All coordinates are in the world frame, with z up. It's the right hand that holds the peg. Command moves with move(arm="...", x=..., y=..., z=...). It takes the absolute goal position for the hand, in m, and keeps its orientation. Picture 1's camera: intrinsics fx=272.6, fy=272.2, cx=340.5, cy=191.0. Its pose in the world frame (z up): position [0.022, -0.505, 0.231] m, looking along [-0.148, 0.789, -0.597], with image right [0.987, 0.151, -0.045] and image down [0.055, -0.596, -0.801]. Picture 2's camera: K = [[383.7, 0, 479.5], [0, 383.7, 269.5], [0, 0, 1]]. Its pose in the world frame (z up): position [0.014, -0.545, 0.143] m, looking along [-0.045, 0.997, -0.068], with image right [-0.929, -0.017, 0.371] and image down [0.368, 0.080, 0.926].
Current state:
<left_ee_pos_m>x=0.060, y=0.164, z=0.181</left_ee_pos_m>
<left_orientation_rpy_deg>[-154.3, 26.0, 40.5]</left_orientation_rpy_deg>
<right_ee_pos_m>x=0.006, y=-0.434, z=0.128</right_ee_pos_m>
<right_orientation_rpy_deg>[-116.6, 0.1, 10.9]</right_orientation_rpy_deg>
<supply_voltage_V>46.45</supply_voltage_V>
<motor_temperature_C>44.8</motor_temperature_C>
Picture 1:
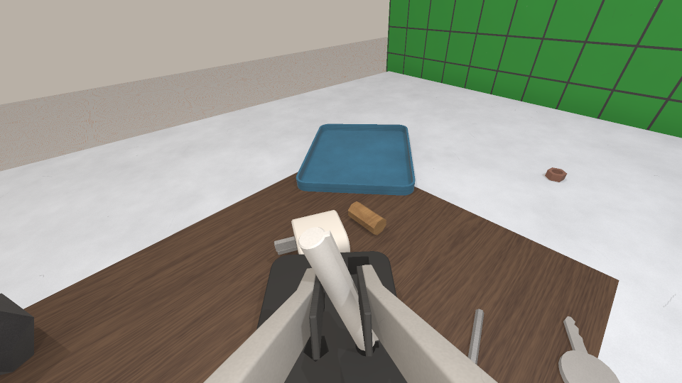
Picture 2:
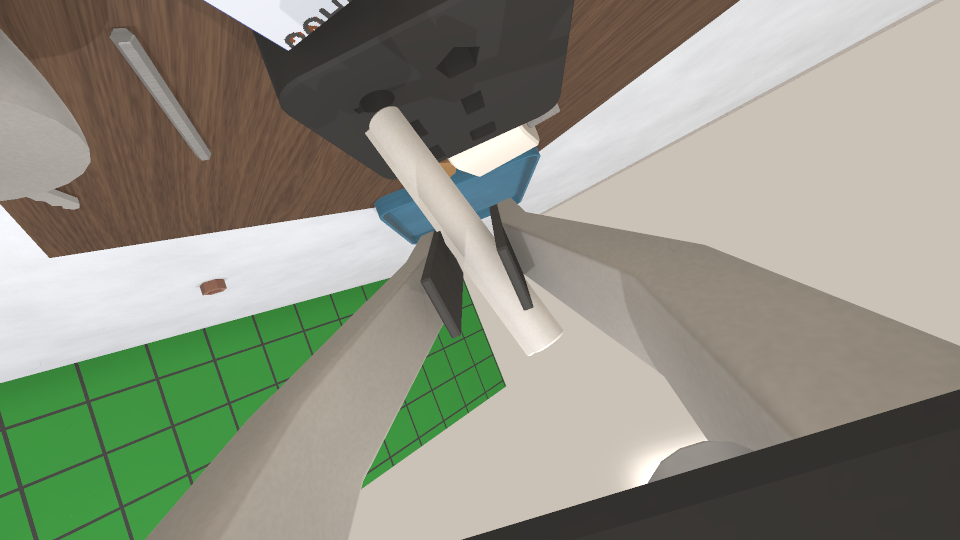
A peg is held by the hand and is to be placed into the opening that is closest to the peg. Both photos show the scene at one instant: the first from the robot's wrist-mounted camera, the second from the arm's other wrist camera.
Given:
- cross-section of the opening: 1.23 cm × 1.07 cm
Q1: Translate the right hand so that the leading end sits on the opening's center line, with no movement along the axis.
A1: move(arm="right", x=0.006, y=-0.434, z=0.128)
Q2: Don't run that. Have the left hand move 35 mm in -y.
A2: move(arm="left", x=0.060, y=0.129, z=0.181)
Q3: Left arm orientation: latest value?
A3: [-154.3, 26.0, 40.5]
